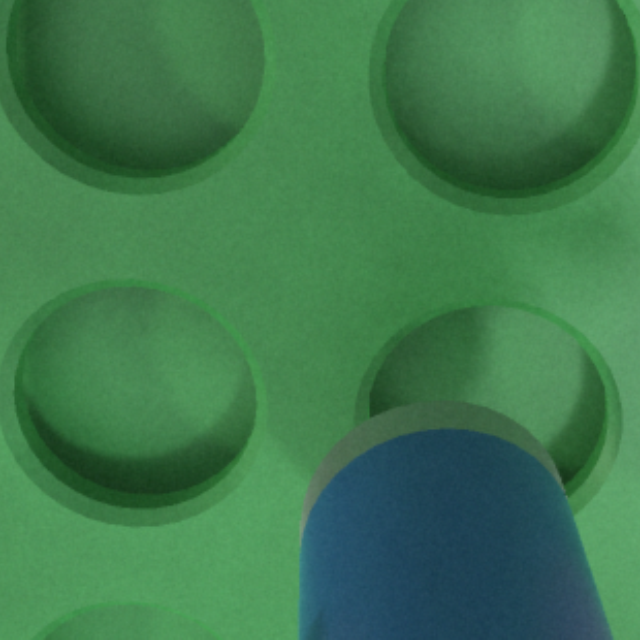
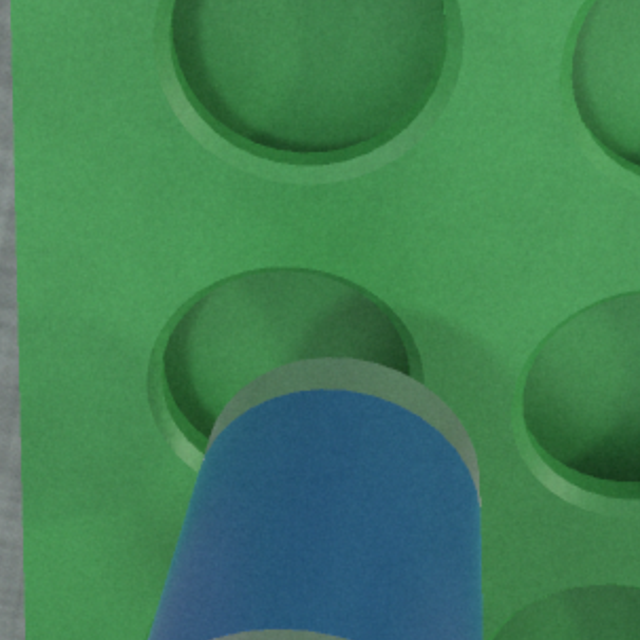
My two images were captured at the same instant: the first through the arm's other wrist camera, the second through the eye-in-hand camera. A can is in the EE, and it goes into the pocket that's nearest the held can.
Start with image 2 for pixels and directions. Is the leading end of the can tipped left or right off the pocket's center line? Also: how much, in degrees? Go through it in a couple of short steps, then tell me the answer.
Leading end at (342, 467)
30 mm back along its center line: (320, 627)
If it were straight, that would be at (348, 637)
The difference has a component of 28.6 px left
At about 8.67 px/mm, that's 28.6 / 8.67 = 3.3 mm
Its tail end leans asin(3.3 / 30) = 6° that way, so its leading end points right
=> Right, 6 degrees
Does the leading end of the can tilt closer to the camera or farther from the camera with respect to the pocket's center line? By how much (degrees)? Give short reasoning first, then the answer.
If it were straight, the can would be seen about 39° from end-on
It's seen about 37° from end-on
Its tail end leans 39 - 37 = 2° closer to the camera, so its leading end points farther from the camera
=> Farther, 2 degrees
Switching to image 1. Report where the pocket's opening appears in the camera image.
(488, 424)
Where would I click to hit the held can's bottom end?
(433, 511)
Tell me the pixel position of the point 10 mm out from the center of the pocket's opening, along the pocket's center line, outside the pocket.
(489, 456)
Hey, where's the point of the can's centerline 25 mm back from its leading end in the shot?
(451, 629)
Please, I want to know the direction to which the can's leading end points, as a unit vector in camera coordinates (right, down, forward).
[-0.11, -0.26, 0.96]
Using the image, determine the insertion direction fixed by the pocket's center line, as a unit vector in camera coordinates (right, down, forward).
[0.00, -0.23, 0.97]
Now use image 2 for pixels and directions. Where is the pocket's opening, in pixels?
(285, 387)
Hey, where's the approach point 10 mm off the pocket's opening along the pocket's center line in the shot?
(284, 428)
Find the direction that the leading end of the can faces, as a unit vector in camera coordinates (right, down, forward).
[0.12, -0.34, 0.93]
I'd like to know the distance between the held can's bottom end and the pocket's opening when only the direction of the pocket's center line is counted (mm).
21.3 mm
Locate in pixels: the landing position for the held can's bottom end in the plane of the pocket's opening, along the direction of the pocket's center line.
(339, 376)
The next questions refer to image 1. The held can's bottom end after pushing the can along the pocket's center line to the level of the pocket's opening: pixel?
(436, 437)
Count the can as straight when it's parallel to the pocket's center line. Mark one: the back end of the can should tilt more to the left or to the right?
left
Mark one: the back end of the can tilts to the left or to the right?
right
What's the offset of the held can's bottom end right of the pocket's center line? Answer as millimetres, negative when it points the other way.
-8.1
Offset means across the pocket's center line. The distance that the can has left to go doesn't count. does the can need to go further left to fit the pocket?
no
